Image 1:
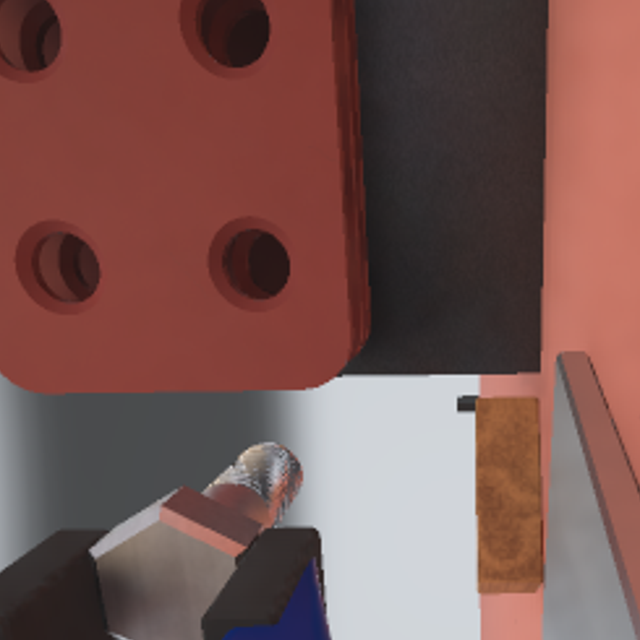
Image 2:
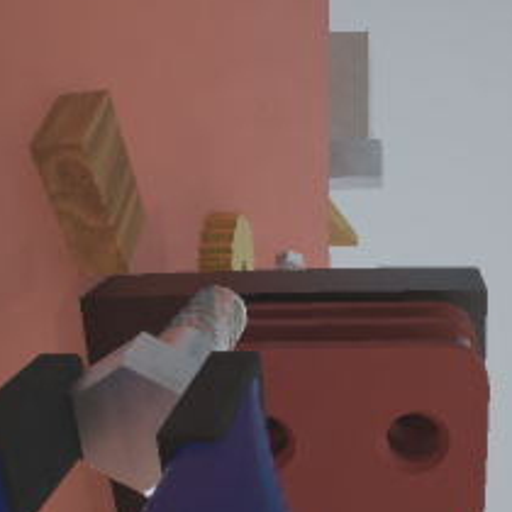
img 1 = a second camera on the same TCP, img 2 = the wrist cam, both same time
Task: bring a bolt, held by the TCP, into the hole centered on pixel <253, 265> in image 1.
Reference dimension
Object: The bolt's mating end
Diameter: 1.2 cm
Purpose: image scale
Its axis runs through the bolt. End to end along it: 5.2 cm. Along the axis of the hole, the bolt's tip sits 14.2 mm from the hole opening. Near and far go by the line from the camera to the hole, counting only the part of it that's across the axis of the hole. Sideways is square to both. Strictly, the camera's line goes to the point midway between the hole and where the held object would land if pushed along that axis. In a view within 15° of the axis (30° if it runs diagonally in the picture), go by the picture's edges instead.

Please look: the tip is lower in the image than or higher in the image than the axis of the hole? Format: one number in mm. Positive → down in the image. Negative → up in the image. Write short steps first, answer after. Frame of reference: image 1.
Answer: Tip at (271, 473), hole at (253, 265)
Gap along the axis ≈ 14.2 mm
Pushed straight in, it lands at (287, 453)
Its miss has a component of 188.9 px down in the image
Scale that way ≈ 5.38 px/mm
Offset = 188.9 / 5.38 = 35.1 mm
Answer: 35.1
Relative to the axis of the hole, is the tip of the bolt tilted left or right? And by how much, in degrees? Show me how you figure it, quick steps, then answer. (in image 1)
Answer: Tip at (271, 473)
50 mm back along its center line: (177, 587)
If it were straight, that would be at (178, 585)
The difference has a component of 1.5 px left
At about 8.25 px/mm, that's 1.5 / 8.25 = 0.2 mm
Its tail end leans asin(0.2 / 50) = 0° that way
Answer: 0°
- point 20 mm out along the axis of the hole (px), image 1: (222, 268)
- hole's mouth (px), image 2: (260, 442)
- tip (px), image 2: (218, 314)
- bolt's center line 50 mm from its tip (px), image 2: (138, 424)
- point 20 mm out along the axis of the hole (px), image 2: (243, 486)
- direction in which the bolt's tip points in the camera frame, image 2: [0.01, -0.35, 0.94]
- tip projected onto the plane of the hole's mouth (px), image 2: (233, 294)
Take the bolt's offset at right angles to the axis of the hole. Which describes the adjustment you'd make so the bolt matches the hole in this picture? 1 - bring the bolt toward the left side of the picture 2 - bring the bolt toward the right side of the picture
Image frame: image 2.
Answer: 2
